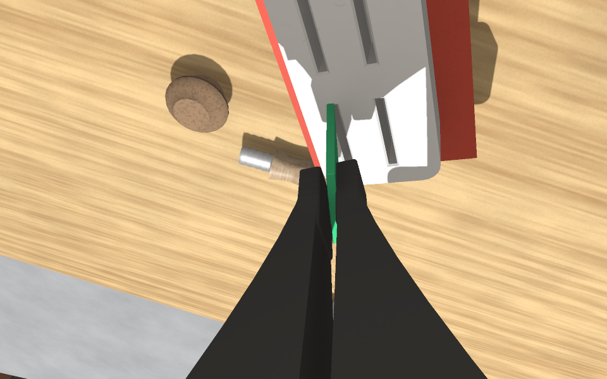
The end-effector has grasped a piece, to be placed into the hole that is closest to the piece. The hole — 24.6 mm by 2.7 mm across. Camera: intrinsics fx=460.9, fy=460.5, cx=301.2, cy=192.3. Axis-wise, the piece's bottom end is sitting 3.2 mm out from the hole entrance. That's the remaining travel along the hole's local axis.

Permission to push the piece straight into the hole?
No. Swing the piece's back end 7.9° left and 5.1° to the far side, pivoting on its leading end. Twist it 10.0° counterclockwise, as seen from its back end. Move the piece 3 mm right and 2 mm to the far side. Then push it straight in.
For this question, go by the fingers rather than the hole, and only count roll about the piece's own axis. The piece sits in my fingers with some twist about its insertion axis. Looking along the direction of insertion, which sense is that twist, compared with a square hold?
Clockwise
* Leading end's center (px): (333, 138)
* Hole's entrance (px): (342, 139)
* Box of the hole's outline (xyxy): [327, 105, 354, 169]
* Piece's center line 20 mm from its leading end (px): (333, 180)
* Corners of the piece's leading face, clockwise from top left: (326, 103), (334, 102), (339, 168), (332, 169)
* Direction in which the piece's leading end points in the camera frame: [0.05, -0.66, 0.75]
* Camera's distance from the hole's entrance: 14.4 cm
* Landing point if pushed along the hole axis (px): (334, 131)
